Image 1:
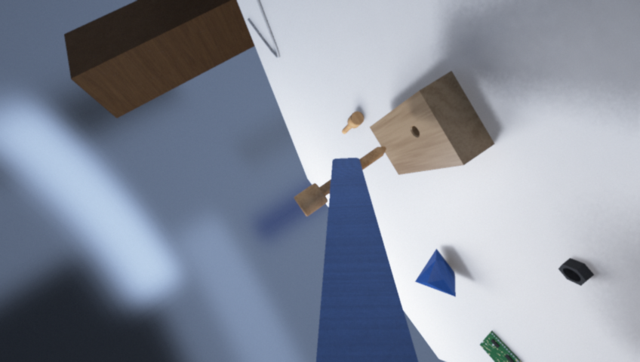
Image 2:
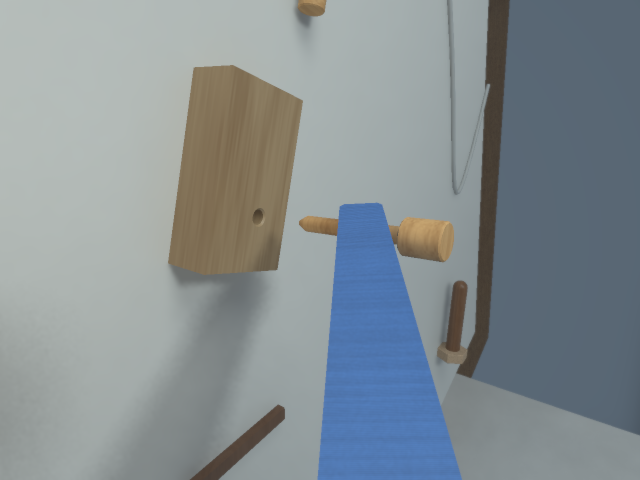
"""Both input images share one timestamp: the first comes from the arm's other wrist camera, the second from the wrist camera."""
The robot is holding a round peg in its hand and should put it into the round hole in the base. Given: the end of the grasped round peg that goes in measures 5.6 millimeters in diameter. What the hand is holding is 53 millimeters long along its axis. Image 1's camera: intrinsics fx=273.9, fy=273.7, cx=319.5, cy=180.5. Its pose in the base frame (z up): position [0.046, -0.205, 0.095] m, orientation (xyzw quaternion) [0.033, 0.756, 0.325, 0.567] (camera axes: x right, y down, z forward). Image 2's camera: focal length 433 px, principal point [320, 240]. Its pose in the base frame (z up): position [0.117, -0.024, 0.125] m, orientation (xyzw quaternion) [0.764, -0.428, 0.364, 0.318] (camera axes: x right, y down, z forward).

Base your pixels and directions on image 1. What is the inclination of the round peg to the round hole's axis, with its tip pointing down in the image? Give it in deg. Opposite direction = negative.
-2
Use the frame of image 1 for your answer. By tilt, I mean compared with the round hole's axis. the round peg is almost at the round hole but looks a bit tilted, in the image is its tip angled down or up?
its tip is angled up.
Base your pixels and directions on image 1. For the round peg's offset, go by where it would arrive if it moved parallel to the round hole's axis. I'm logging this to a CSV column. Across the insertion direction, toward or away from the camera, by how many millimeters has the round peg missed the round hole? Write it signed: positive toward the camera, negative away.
-0.8
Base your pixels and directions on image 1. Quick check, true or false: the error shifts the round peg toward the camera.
False
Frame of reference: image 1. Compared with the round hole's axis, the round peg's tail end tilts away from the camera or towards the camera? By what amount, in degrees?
3° away
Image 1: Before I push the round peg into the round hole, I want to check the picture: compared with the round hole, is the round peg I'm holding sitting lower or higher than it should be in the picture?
higher
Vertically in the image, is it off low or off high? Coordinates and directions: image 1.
High
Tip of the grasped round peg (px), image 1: [385, 147]
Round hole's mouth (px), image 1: [414, 131]
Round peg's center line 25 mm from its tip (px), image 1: [345, 175]
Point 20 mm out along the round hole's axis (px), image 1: [384, 151]
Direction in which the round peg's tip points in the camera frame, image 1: [0.82, -0.57, 0.10]
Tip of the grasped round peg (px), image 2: [300, 222]
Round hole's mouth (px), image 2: [259, 217]
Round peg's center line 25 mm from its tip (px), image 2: [361, 230]
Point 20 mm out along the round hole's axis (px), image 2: [302, 225]
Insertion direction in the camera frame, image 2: [-0.83, -0.17, 0.53]
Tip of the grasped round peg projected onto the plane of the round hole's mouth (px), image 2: [261, 215]
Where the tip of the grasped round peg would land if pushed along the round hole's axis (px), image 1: [412, 130]
